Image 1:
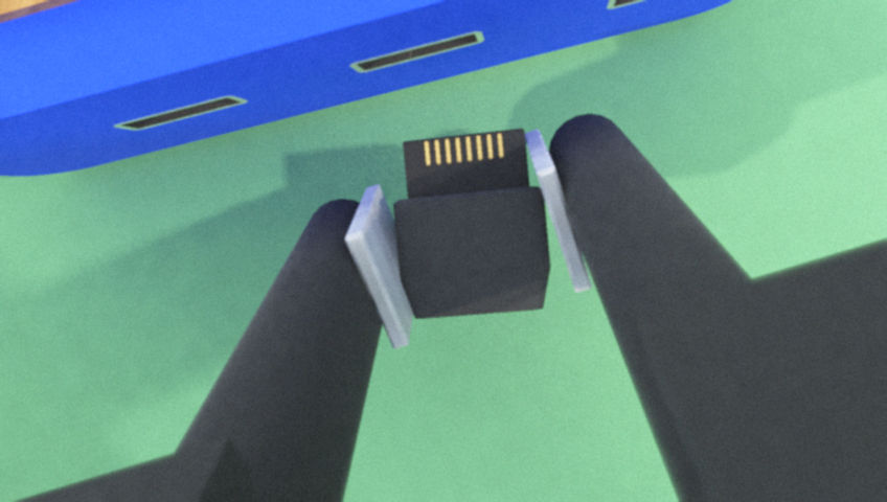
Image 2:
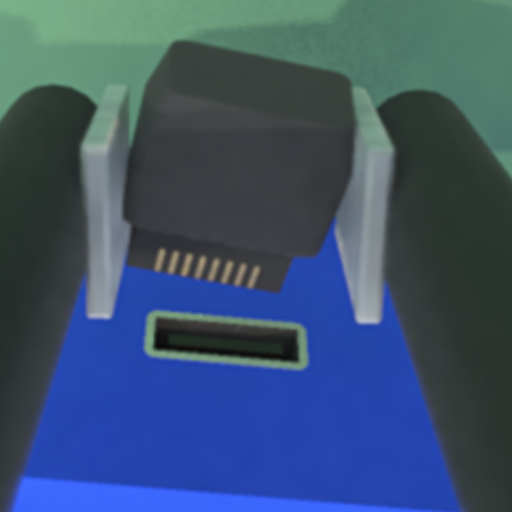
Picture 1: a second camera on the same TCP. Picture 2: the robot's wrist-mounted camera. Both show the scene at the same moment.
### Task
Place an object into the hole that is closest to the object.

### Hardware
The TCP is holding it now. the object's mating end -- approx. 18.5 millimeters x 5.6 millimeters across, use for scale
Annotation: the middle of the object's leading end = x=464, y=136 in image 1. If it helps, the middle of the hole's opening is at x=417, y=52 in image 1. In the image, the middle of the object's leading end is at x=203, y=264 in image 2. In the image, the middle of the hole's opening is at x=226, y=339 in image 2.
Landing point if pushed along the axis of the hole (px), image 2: x=191, y=347
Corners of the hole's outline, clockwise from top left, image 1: x=355, y=64, x=474, y=33, x=478, y=41, x=364, y=70
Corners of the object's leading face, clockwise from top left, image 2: x=128, y=234, x=278, y=261, x=279, y=295, x=124, y=267
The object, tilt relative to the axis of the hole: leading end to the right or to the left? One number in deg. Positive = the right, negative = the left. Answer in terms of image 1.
7
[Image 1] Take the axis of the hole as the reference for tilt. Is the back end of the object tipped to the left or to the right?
left
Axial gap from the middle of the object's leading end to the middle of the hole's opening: 14.7 mm
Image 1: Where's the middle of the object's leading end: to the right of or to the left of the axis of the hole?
Right
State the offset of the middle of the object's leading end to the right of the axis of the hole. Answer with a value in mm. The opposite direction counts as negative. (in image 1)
4.2
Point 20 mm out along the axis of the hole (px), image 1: x=445, y=177
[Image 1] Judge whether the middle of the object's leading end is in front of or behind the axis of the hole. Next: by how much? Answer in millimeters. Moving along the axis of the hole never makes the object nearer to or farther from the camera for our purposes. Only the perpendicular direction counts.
In front, 2.4 mm
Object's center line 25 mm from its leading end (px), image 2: x=257, y=98
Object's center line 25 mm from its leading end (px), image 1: x=479, y=297
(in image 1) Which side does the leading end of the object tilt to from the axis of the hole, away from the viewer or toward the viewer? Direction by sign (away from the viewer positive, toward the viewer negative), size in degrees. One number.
1
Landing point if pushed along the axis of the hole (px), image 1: x=443, y=42
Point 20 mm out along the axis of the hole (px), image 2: x=246, y=223
